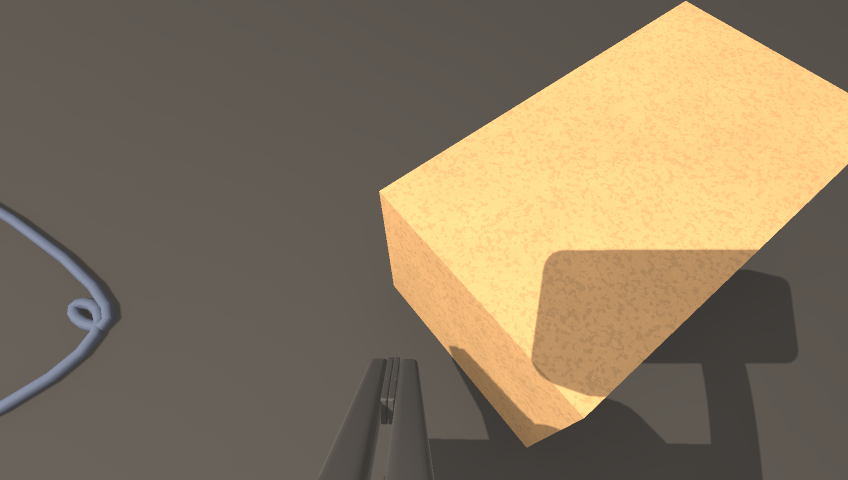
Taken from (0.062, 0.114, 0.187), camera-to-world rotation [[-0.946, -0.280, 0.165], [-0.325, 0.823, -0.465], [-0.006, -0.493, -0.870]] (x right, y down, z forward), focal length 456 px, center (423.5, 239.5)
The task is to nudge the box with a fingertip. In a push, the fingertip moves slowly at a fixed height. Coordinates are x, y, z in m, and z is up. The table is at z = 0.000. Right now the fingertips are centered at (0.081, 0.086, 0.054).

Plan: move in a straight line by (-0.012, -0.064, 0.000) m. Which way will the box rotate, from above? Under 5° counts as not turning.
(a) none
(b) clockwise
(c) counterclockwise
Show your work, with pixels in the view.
The push goes from (394, 368) to (490, 205).
In the view, it goes mostly up.
The center of mass is at (609, 213). Projected to the push's height, it's at (627, 186).
The push's line passes left of the center of mass.
Pushing up, left of the center of mass, turns it clockwise.
Answer: b

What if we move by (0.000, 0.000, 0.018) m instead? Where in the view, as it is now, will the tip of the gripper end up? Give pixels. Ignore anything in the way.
(389, 350)

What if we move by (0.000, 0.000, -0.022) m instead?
(398, 384)

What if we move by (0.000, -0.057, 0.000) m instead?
(452, 211)
